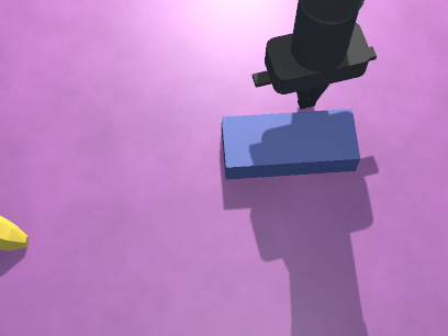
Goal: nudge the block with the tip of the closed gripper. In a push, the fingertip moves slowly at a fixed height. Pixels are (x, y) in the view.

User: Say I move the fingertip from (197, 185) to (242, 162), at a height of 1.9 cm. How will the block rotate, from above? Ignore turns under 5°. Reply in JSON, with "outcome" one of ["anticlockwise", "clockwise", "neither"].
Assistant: {"outcome": "neither"}
